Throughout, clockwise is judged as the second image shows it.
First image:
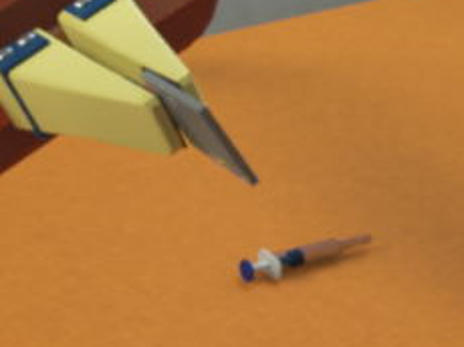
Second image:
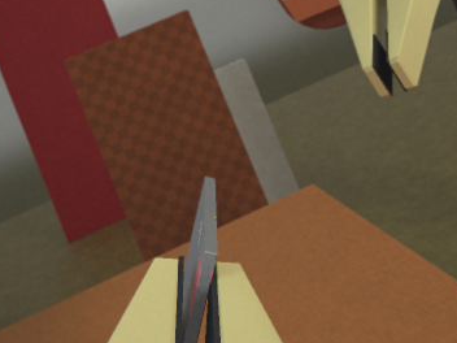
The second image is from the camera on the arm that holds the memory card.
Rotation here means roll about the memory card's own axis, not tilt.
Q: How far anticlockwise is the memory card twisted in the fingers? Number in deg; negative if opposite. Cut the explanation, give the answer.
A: -9
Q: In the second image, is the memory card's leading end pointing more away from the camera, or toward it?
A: away
